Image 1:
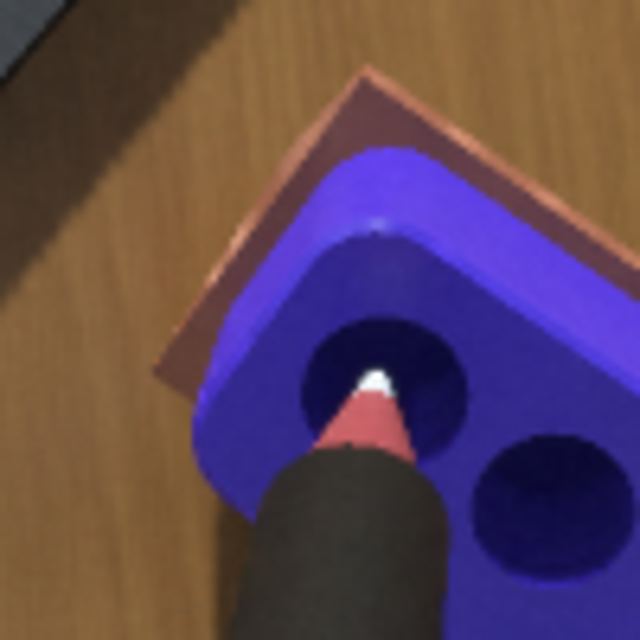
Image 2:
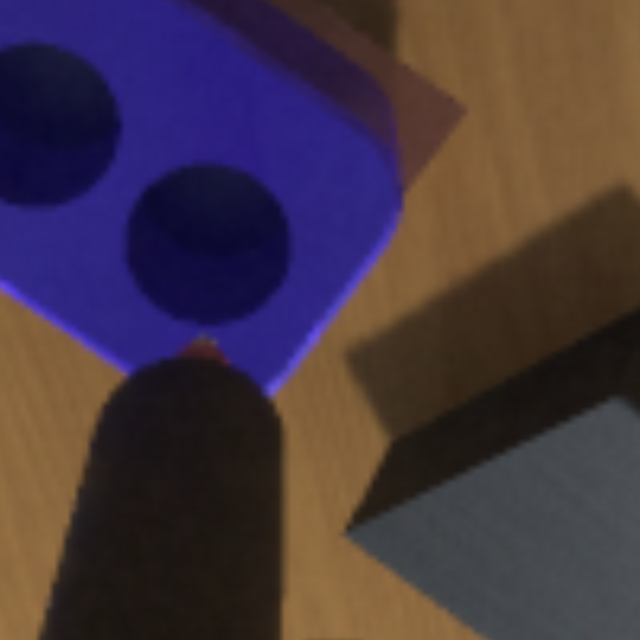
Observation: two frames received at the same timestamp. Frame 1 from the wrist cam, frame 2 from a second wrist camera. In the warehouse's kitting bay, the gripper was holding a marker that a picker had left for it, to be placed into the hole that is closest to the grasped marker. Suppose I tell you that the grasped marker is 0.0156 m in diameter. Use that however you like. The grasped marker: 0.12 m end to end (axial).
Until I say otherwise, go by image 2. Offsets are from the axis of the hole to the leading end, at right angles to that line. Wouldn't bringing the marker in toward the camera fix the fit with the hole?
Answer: Yes
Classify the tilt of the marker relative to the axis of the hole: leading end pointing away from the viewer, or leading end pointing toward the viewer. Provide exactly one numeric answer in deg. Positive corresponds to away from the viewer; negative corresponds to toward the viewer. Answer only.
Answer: +2.6
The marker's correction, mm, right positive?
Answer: -1 mm
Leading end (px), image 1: (376, 378)
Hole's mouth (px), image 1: (384, 397)
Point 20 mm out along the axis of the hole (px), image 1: (375, 468)
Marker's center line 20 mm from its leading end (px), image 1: (363, 462)
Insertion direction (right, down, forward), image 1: [0.00, -0.32, 0.95]
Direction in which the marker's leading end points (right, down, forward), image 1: [0.01, -0.37, 0.93]
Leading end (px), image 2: (204, 343)
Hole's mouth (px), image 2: (208, 245)
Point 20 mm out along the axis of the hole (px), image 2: (198, 301)
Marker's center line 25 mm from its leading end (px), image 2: (193, 416)
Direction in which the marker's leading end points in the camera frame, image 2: [-0.03, -0.20, 0.98]
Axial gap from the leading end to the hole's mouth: 13 mm
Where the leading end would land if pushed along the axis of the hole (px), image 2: (209, 305)
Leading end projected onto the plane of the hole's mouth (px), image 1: (383, 336)
